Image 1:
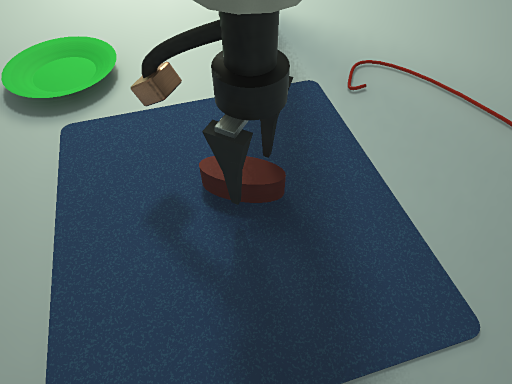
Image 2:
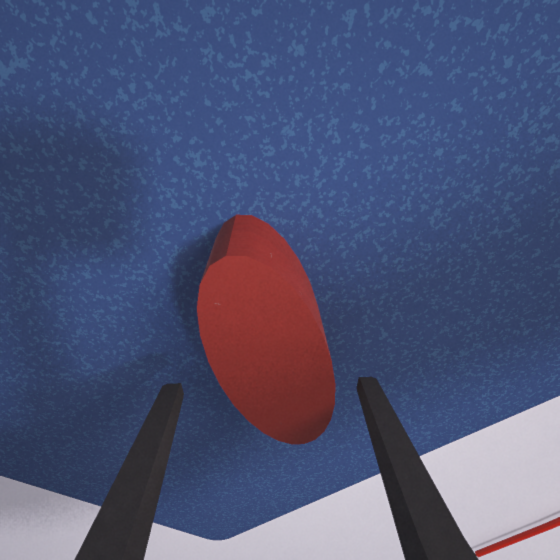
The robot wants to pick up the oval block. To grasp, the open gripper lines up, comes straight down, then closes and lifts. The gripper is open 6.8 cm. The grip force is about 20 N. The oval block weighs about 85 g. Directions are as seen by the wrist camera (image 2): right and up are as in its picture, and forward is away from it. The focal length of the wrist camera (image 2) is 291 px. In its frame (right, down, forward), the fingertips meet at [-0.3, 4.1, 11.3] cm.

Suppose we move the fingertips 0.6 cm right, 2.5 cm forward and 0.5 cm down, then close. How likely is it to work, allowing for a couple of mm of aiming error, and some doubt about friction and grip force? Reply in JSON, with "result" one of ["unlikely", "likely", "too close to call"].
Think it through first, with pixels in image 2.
Open fingertips: [212, 378] and [356, 373]
Their height above the table: 0.8 cm
Way in: clear.
The fingers overlap it by 2.4 cm from their tips.
Width at the pads: 3.4 cm
Once gripped, the pads press on it about 15° from head-on.
Weight: about 85 g
Center of mass: [273, 340], 3.1 cm horizontally from the middle of where it's gripped
The pads can hold that.
Answer: {"result": "likely"}
